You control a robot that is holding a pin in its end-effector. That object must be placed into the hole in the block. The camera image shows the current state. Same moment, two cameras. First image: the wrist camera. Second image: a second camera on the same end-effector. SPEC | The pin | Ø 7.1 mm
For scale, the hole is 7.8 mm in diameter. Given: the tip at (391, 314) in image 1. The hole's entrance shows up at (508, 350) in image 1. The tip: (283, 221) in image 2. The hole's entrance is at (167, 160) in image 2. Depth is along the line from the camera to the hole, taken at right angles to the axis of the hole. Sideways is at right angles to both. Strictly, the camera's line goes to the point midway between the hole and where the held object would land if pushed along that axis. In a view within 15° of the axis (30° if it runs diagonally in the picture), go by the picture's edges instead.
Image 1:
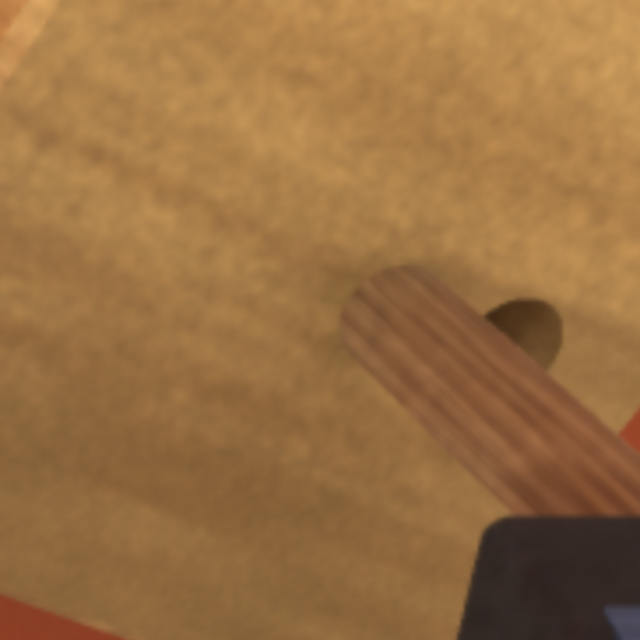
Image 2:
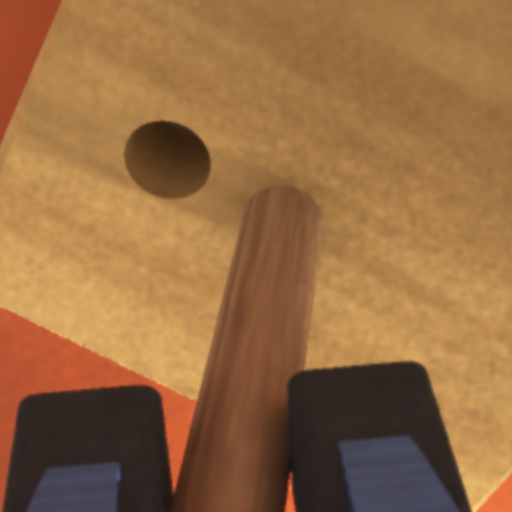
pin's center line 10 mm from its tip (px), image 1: (488, 403)
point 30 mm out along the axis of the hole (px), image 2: (68, 376)
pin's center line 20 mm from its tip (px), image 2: (256, 361)
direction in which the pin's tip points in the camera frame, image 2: [0.10, -0.54, 0.83]
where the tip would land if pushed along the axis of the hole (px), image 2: (285, 213)
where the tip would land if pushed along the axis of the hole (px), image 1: (379, 303)

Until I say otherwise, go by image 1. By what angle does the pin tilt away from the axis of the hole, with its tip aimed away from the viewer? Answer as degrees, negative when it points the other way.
1.5

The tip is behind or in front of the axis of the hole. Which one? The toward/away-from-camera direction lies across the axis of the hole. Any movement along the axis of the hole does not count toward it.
in front

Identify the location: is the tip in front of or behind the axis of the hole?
in front

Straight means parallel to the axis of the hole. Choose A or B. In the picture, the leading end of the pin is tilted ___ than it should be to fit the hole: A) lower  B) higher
B

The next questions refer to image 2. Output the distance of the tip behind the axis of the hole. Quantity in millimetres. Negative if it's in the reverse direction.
1.0

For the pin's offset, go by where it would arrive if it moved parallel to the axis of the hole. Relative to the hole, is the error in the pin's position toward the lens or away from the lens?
Away from the lens
